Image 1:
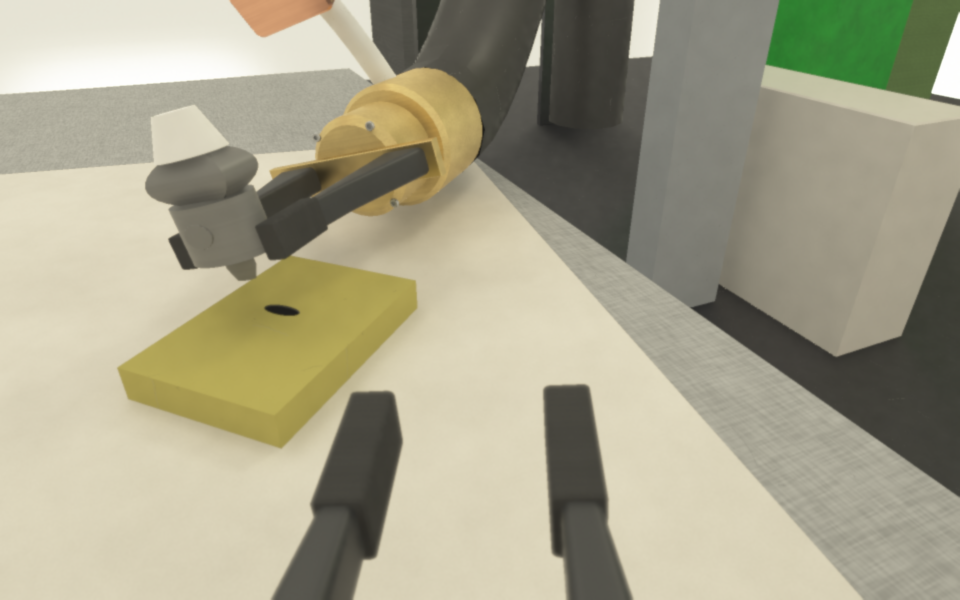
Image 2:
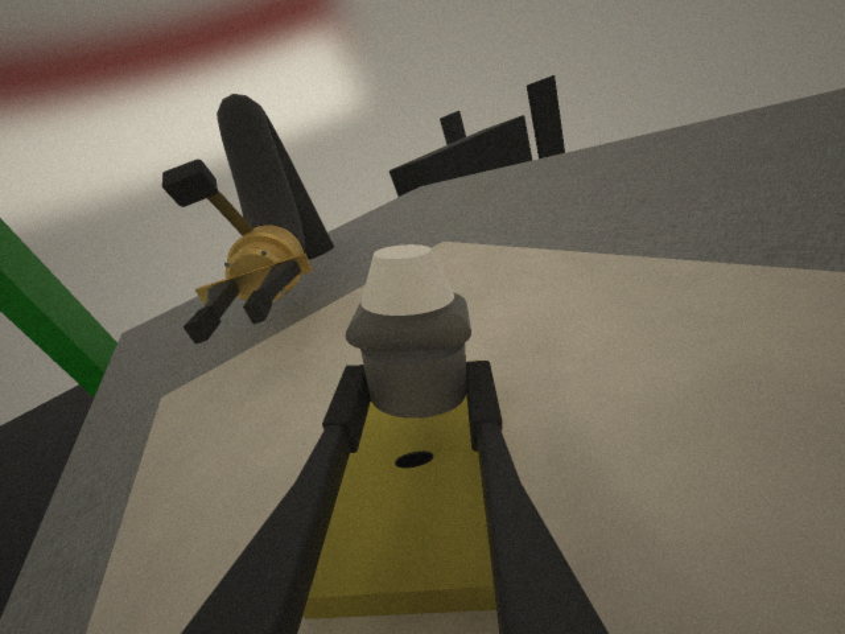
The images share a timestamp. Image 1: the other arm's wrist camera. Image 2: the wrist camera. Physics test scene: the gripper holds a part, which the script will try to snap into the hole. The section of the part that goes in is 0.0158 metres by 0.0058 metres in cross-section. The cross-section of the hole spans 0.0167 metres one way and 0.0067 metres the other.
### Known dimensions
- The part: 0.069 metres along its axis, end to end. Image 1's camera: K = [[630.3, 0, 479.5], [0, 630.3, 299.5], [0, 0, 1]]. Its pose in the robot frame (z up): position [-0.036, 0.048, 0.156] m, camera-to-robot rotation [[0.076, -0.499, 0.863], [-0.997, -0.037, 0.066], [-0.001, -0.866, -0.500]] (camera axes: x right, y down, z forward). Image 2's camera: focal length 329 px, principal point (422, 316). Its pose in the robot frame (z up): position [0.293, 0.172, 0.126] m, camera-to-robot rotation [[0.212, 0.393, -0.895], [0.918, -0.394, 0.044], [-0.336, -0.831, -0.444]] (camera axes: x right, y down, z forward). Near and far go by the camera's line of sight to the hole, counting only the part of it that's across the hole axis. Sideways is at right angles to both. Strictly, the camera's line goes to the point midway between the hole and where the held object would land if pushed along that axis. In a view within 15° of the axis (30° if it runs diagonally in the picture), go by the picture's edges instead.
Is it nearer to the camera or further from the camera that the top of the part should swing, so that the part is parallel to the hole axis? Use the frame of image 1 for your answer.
nearer

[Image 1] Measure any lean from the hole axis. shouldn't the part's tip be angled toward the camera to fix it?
no

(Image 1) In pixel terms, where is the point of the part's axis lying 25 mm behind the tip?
(222, 222)

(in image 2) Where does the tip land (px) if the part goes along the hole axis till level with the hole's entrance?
(433, 441)

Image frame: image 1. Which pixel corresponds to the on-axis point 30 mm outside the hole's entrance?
(270, 247)

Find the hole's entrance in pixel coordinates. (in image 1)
(281, 310)

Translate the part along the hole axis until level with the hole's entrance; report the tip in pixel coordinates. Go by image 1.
(254, 314)

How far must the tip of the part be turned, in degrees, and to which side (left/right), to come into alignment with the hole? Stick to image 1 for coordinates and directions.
11 degrees, left

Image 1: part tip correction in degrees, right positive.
-11

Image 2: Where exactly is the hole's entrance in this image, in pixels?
(413, 459)

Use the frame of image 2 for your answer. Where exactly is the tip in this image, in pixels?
(420, 413)

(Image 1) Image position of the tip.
(246, 278)

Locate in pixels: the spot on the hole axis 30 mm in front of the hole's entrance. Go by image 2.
(386, 409)
